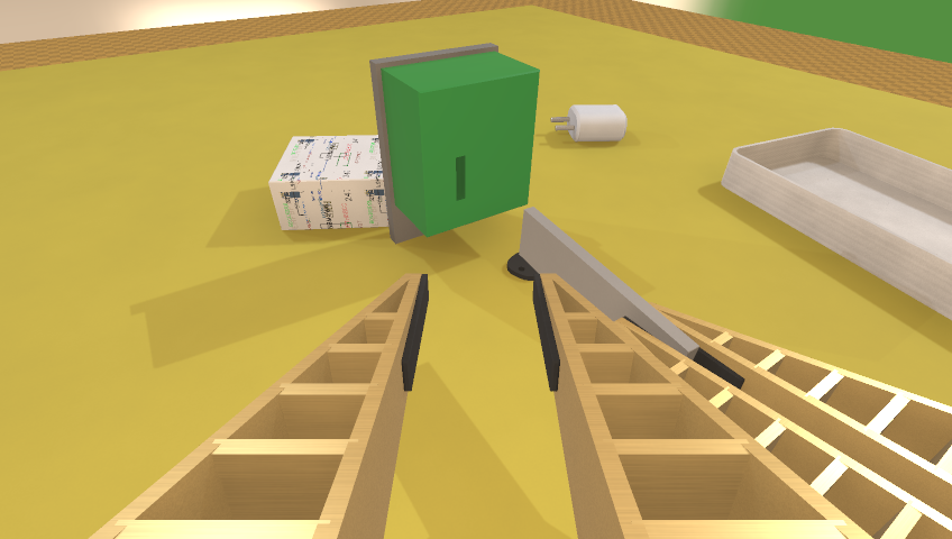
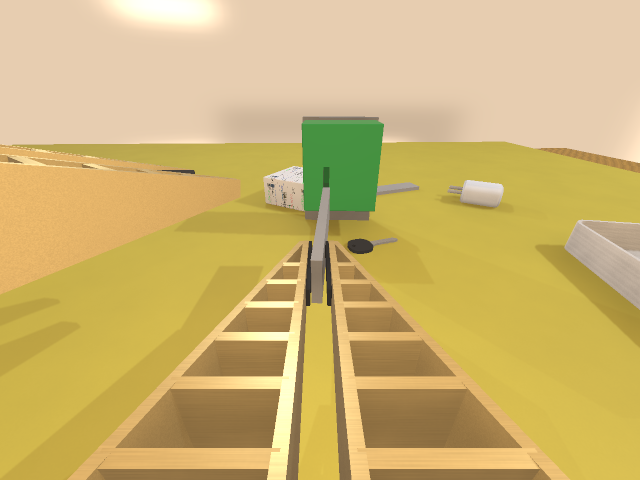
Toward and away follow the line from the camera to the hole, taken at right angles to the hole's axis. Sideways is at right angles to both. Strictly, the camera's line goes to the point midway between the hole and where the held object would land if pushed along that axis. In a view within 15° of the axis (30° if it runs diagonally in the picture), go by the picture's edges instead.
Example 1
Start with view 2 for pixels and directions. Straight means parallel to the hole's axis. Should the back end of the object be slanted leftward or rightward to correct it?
It should be slanted rightward.

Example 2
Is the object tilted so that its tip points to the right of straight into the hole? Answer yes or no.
yes

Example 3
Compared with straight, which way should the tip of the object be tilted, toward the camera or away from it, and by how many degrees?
Away from the camera, 2°
